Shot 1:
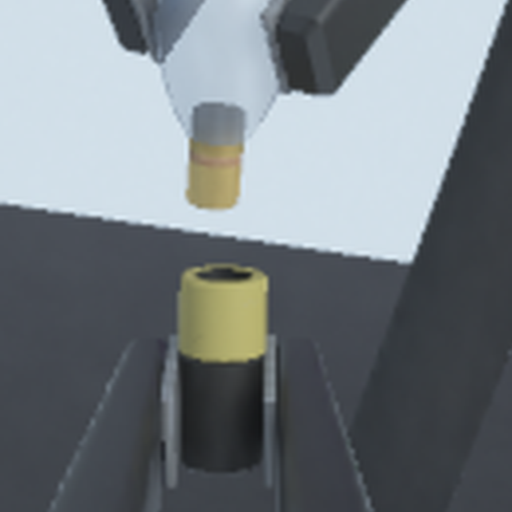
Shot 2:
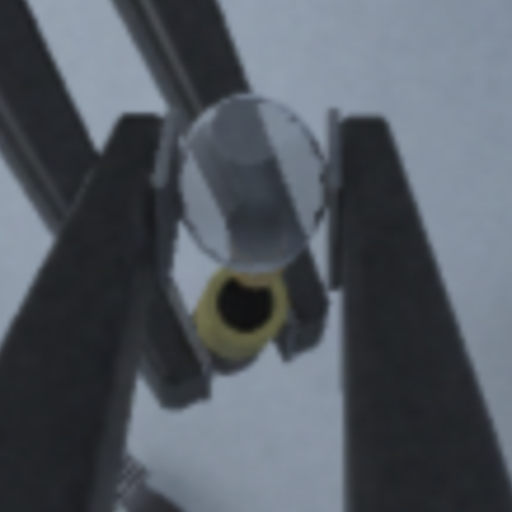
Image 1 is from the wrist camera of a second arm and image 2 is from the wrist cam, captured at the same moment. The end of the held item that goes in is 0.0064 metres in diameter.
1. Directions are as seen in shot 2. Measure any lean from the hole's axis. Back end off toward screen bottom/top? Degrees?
Toward screen top, 9°
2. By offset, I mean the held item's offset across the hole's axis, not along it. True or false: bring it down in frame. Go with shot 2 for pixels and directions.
True
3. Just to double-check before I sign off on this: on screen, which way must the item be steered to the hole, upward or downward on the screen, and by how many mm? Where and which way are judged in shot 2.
Downward, 2.9 mm
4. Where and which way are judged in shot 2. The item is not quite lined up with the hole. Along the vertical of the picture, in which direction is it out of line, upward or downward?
Upward
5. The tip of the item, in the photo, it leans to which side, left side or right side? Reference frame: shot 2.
right
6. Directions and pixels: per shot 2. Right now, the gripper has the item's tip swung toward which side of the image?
Right
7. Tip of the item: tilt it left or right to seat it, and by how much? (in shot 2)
Left by 9°
